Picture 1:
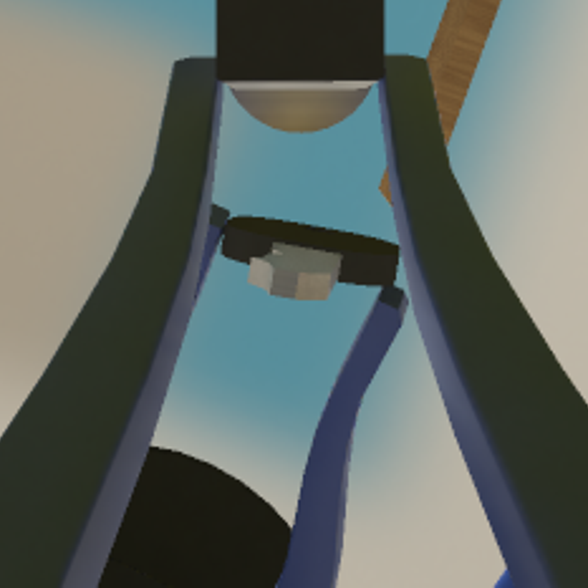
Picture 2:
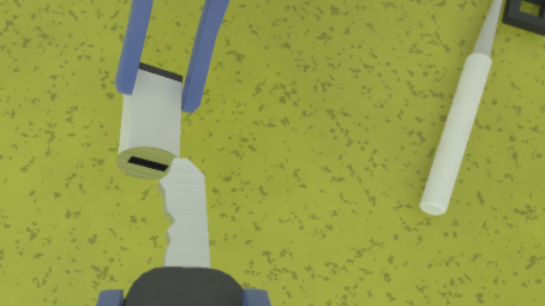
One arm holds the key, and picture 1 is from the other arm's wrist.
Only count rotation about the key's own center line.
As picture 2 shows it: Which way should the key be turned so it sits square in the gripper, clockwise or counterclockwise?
Counterclockwise
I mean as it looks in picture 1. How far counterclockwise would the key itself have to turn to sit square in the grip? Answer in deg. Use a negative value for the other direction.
-14
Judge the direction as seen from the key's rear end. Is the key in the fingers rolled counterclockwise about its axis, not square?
No
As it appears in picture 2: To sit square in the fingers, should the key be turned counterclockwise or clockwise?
Counterclockwise
